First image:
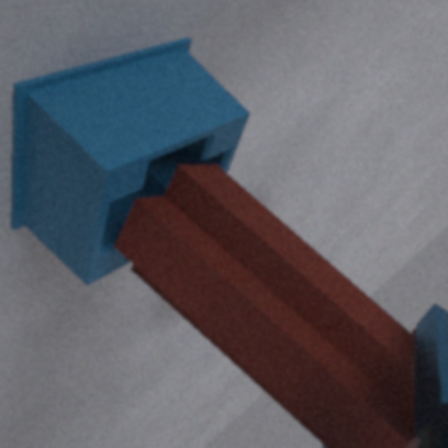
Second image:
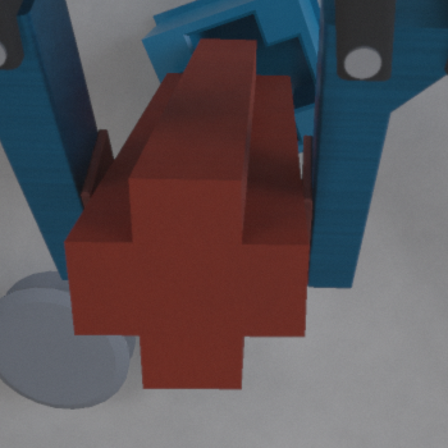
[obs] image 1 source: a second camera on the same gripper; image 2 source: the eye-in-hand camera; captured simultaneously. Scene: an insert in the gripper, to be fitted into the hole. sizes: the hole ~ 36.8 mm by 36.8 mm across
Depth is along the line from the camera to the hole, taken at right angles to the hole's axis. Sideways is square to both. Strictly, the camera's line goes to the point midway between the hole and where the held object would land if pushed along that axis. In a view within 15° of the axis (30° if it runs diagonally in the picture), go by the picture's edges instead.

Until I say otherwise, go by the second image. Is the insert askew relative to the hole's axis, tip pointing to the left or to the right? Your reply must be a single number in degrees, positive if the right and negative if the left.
-4
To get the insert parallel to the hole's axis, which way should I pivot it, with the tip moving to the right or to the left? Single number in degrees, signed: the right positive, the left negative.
4
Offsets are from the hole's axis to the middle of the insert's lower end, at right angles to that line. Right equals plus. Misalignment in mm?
-2.8 mm
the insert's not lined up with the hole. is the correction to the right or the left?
to the right
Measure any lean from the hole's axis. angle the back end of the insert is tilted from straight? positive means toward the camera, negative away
+7°
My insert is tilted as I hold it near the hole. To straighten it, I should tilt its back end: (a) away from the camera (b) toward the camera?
a
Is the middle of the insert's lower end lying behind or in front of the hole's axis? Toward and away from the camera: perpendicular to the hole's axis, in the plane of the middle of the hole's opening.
behind
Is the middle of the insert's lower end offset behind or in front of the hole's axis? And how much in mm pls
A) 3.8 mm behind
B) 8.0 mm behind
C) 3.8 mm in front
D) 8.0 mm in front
A
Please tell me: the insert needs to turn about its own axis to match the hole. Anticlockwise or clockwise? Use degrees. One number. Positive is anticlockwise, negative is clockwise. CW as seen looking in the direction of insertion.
21
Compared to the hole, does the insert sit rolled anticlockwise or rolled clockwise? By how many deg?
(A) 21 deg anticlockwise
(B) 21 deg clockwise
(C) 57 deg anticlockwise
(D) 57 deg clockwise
B
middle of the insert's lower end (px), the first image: (173,217)
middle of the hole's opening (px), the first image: (168,200)
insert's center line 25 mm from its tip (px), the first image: (242,278)
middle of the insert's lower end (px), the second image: (229,101)
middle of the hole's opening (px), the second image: (245,91)
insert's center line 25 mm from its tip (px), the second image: (223,126)
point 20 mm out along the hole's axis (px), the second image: (234,115)
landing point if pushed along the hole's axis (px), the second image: (230,98)
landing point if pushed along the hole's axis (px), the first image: (166,210)
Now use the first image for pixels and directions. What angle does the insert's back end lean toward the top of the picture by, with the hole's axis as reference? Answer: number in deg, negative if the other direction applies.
3
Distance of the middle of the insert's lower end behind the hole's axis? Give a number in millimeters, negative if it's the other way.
4.2
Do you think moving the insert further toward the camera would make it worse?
No
